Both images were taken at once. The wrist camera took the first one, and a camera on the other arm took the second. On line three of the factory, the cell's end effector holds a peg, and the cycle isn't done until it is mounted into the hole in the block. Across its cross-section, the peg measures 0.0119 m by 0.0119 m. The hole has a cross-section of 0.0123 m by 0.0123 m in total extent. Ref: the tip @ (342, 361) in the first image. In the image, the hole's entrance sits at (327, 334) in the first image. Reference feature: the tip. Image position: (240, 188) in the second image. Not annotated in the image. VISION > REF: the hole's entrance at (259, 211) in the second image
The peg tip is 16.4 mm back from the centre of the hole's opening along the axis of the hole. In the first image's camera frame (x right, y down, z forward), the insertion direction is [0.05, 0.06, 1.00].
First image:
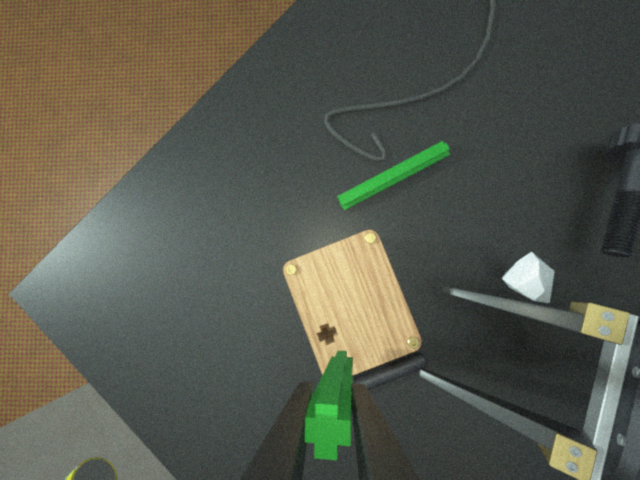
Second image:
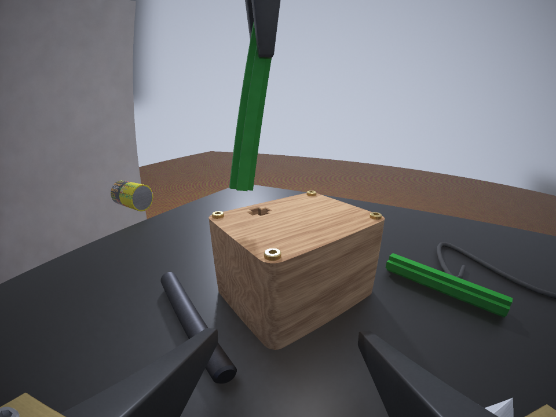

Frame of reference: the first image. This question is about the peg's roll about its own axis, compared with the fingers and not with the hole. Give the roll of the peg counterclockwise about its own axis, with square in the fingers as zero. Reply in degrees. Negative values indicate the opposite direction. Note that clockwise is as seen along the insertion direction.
0
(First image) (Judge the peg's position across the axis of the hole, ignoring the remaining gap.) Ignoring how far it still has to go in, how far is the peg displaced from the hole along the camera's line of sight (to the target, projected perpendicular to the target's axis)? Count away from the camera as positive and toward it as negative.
+10.8 mm
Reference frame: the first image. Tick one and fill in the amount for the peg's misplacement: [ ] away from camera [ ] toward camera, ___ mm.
Away from camera, 10.8 mm
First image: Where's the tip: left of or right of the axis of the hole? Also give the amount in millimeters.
right, 8.2 mm
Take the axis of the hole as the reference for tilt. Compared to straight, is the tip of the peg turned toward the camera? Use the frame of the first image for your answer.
No
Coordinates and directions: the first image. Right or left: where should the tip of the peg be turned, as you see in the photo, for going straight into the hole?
left
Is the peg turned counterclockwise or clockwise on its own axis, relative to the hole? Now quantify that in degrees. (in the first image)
clockwise, 22°
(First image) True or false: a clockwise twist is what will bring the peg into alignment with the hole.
False
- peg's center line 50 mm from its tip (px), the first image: (336, 385)
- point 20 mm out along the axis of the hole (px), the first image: (326, 344)
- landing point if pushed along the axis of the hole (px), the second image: (242, 218)
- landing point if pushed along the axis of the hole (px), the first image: (341, 352)
